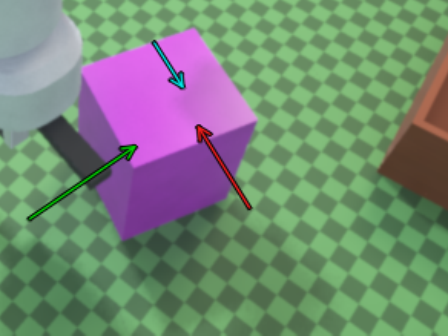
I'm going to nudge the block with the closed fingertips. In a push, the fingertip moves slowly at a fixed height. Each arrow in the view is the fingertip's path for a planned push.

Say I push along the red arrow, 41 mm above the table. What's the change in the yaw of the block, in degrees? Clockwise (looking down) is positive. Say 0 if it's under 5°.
-41
